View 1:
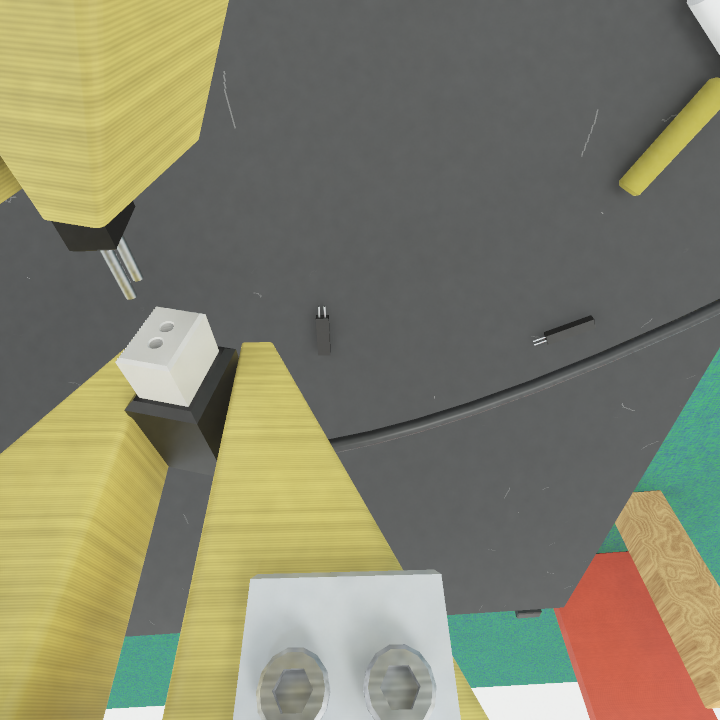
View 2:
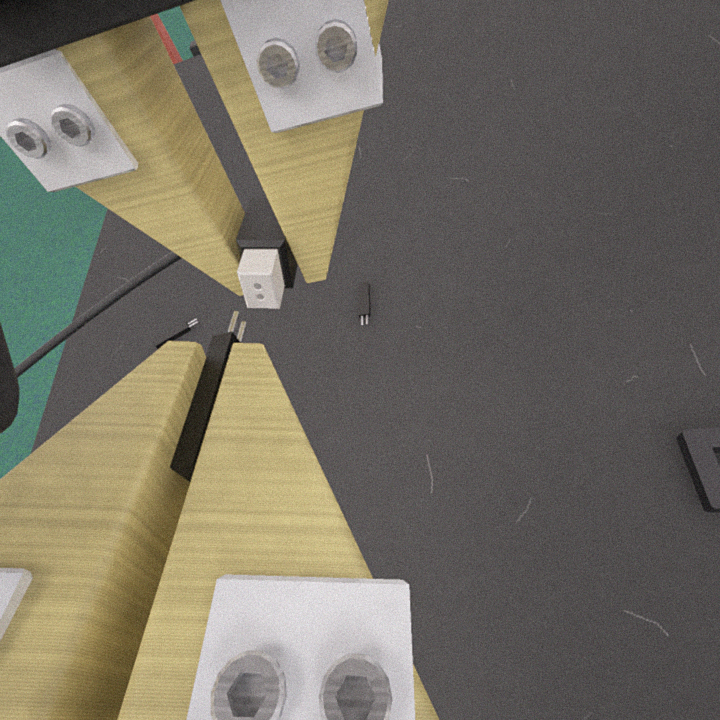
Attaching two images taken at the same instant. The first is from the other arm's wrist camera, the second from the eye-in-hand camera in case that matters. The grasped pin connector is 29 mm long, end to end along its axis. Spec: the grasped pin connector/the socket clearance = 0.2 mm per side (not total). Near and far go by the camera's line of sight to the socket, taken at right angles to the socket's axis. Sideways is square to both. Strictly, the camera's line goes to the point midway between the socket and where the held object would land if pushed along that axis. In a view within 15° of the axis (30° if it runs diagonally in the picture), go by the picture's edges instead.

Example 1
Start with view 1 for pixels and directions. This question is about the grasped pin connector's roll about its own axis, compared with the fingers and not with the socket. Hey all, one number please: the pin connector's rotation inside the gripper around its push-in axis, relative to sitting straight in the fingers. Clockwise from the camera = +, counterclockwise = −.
-19°
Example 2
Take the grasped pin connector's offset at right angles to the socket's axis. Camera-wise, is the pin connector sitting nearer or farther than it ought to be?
nearer
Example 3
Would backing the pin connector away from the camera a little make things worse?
No
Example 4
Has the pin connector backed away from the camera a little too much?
No
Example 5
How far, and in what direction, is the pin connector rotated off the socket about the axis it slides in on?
17 degrees counterclockwise
